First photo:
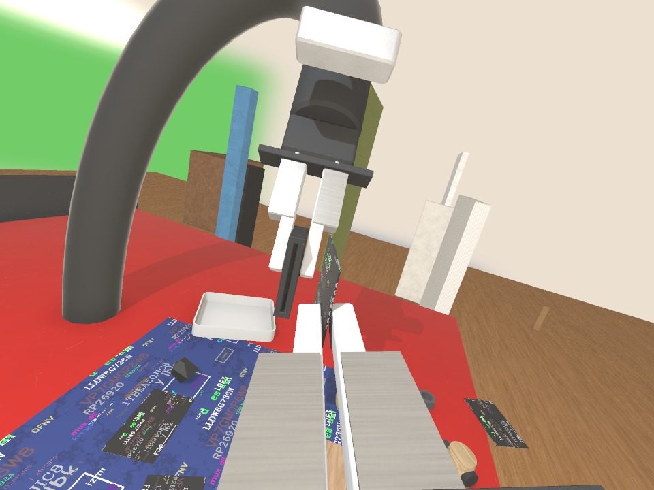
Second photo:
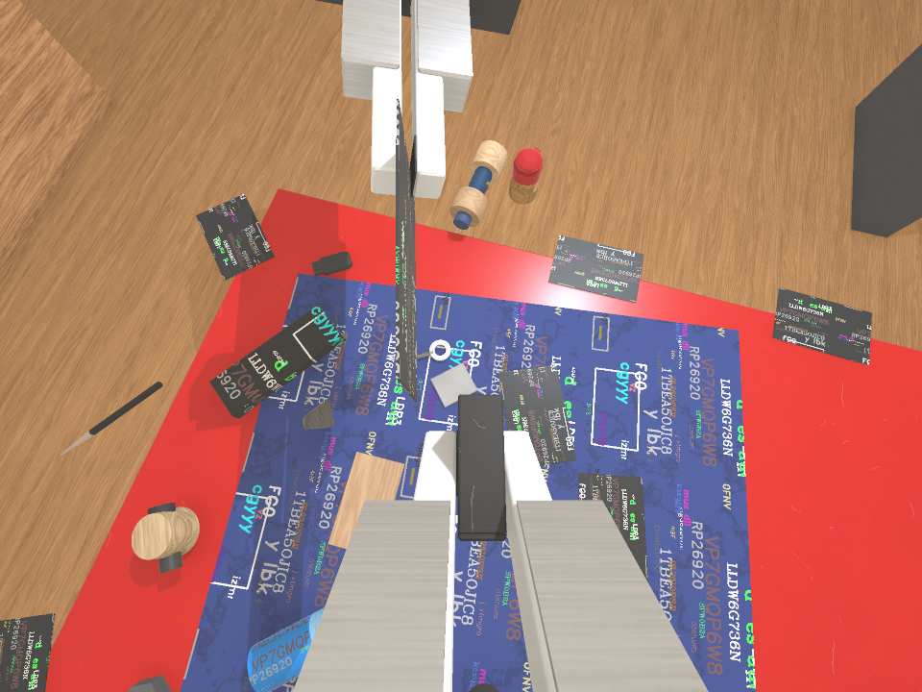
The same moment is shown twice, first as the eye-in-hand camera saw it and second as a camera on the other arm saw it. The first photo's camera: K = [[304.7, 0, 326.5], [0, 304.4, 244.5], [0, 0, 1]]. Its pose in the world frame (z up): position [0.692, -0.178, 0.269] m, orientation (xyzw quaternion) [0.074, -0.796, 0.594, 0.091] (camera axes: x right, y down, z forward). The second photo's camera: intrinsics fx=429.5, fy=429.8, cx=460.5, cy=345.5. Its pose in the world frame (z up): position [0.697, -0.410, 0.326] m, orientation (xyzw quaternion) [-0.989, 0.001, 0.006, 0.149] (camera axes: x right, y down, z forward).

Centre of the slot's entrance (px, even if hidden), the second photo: (476, 410)
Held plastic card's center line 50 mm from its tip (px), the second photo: (407, 248)
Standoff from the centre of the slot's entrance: 3 mm
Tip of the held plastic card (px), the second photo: (408, 392)
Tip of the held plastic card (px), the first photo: (322, 267)
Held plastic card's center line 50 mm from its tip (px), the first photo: (324, 294)
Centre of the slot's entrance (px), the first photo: (288, 279)
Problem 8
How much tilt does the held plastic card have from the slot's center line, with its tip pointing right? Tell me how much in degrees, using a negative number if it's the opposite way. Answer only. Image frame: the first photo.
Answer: -2
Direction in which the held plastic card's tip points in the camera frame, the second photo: [0.04, 0.97, -0.24]
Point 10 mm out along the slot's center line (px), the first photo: (287, 284)
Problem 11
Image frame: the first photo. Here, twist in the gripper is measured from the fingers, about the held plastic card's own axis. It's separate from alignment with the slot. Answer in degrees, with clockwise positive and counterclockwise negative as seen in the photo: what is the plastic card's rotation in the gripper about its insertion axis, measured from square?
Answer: +11°
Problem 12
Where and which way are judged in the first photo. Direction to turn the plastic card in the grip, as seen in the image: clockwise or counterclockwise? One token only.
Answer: counterclockwise
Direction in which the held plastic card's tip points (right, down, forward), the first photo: [-0.04, -0.23, 0.97]
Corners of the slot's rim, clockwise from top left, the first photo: (294, 243), (298, 244), (283, 312), (280, 312)
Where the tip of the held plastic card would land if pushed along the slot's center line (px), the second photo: (408, 403)
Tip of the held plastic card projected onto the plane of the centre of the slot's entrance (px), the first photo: (322, 265)
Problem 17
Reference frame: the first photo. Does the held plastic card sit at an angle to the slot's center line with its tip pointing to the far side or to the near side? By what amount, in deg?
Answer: Far side, 3°
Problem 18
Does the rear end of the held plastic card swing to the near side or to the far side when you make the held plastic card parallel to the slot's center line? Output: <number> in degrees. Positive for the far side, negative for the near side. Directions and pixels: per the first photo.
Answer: 3
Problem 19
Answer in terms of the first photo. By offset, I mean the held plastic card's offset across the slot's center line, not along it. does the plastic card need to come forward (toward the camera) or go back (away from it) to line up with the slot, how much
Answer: back, 16 mm
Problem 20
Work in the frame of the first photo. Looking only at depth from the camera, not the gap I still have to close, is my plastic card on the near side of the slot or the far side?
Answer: It's on the near side.
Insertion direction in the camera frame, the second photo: [0.00, 0.96, -0.28]
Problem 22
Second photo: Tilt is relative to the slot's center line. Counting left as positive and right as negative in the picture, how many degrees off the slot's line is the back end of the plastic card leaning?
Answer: 2°
